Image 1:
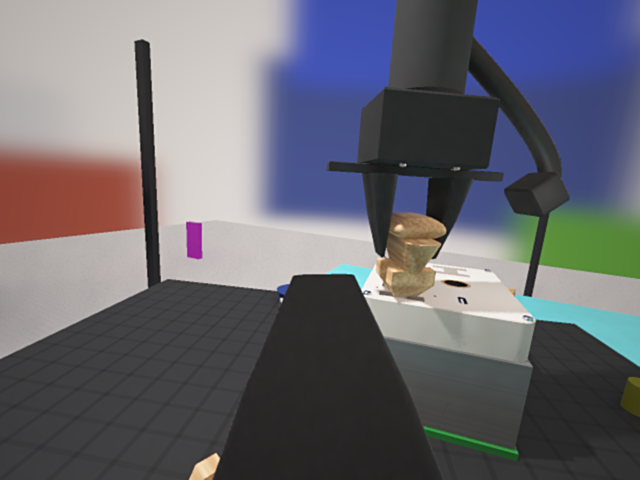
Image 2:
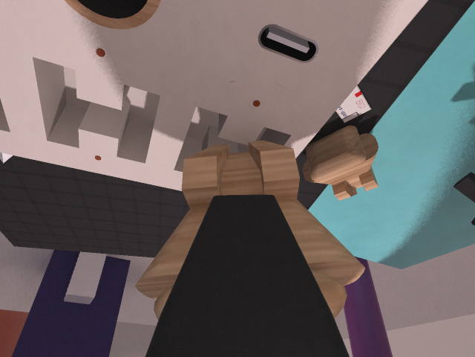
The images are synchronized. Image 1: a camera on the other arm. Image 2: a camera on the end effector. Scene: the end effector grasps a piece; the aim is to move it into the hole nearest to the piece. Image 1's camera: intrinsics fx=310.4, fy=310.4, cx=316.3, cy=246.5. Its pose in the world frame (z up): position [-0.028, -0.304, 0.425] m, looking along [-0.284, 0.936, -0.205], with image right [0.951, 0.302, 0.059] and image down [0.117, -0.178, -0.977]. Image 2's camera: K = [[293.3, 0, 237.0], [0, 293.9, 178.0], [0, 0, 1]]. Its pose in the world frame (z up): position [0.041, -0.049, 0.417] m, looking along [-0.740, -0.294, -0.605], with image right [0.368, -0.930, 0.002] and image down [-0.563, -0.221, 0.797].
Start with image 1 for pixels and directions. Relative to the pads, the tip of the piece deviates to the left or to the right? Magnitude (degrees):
right, 1.1°

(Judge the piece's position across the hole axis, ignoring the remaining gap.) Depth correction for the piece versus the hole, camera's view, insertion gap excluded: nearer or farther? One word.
farther

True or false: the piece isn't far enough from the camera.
True

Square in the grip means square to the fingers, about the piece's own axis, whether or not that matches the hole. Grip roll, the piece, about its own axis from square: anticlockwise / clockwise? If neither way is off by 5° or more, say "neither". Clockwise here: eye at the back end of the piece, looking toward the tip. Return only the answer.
neither

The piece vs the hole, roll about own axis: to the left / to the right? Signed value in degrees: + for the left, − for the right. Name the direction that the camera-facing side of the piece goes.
-26.6

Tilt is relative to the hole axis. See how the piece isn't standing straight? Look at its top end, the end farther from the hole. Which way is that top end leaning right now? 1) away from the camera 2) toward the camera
2

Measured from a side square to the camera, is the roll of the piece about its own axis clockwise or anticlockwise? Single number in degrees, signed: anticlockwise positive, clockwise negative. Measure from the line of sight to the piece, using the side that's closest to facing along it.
26.1
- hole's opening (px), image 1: (401, 291)
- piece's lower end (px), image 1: (401, 292)
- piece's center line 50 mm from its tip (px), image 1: (409, 225)
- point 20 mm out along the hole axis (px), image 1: (405, 265)
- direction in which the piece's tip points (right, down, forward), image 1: [-0.04, 0.97, 0.26]
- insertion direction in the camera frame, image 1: [-0.06, 0.98, 0.21]
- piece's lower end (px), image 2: (240, 158)
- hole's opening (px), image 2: (228, 153)
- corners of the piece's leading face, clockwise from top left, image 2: (213, 145), (263, 140), (264, 170), (220, 175)
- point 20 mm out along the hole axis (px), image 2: (227, 203)
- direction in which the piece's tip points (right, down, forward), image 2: [-0.05, -0.81, 0.59]
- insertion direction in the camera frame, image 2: [0.00, -0.80, 0.60]
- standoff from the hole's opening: 0.7 mm
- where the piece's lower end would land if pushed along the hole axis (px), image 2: (240, 157)
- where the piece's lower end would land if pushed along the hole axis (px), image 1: (401, 293)

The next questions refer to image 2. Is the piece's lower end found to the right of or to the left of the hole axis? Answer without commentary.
right

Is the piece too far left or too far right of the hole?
right
